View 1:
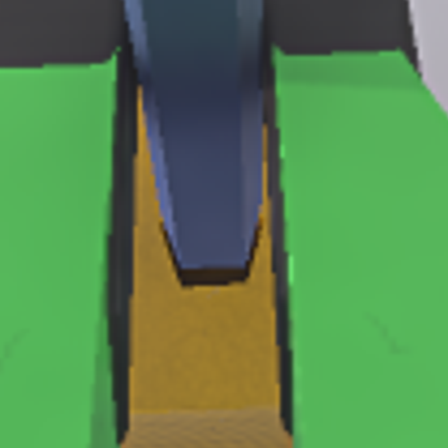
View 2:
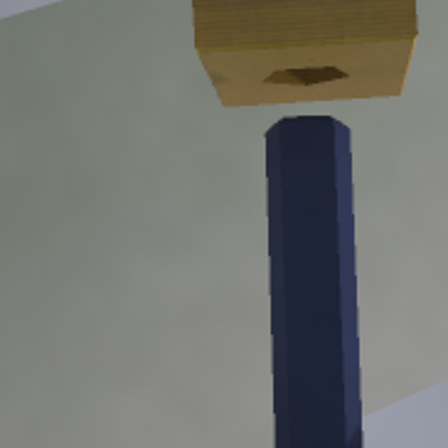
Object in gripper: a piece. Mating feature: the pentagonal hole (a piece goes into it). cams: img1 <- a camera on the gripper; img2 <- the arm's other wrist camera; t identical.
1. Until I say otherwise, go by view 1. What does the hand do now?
It's lined up and straight, so slide it straight in.
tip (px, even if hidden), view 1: (211, 223)
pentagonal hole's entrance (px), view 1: (212, 239)
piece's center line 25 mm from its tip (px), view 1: (204, 135)
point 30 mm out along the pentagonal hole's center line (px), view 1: (190, 124)
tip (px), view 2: (307, 122)
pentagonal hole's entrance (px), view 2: (305, 76)
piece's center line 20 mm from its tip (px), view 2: (314, 322)
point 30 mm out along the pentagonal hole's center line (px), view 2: (326, 377)
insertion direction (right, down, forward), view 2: [-0.07, -0.99, 0.10]
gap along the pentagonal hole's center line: 5 mm
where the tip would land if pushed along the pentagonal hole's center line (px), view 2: (304, 76)
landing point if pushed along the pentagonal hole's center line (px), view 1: (214, 239)

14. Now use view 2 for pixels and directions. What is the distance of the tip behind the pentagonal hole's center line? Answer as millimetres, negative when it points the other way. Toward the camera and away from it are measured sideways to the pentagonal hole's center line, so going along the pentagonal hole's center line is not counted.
0
